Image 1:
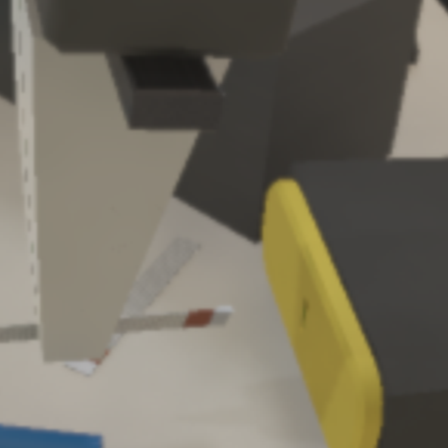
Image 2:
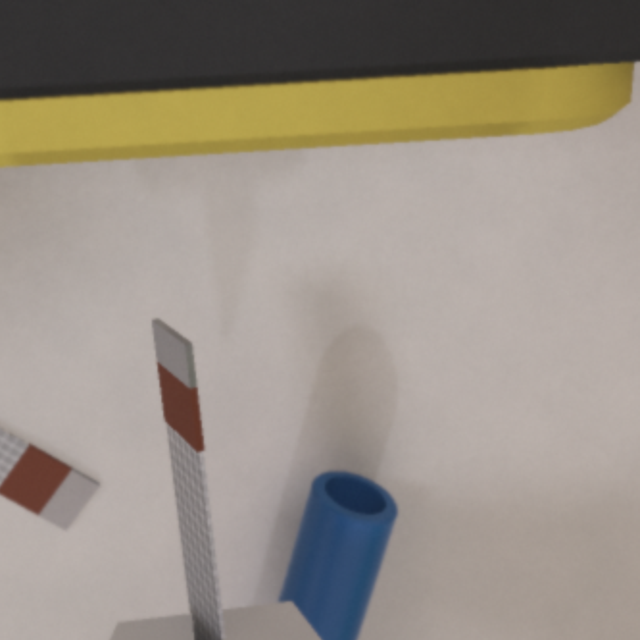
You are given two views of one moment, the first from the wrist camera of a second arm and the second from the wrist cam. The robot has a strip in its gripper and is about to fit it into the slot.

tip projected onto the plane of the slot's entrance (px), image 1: (307, 309)
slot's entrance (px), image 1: (303, 316)
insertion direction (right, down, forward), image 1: [0.96, -0.08, 0.27]
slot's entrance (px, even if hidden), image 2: (141, 122)
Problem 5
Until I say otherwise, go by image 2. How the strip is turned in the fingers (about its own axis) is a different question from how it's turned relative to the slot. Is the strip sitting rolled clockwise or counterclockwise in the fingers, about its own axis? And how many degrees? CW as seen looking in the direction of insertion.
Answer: 21 deg clockwise
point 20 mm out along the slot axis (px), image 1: (218, 323)
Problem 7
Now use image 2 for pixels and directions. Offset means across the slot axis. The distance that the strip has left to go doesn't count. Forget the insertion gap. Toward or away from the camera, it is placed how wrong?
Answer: Too much toward the camera
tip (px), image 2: (171, 330)
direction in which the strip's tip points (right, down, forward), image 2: [-0.11, -0.97, -0.23]
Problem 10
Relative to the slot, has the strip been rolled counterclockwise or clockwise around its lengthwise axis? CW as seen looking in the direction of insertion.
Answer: clockwise
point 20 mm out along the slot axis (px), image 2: (155, 336)
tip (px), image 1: (228, 316)
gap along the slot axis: 18.1 mm
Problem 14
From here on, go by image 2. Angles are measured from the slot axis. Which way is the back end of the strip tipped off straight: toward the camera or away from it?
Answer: The back end is tipped toward the camera.
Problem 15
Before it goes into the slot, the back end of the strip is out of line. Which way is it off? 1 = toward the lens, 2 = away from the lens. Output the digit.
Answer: 1
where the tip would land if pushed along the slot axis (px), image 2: (159, 129)
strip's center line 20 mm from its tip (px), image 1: (140, 323)
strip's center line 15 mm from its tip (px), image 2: (189, 485)
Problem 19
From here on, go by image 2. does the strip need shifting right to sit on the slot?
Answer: no
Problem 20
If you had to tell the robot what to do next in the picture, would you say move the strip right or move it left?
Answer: I'd say move it left.
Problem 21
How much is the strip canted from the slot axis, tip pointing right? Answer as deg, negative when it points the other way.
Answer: -3
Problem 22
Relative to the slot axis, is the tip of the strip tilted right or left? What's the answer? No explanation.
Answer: left
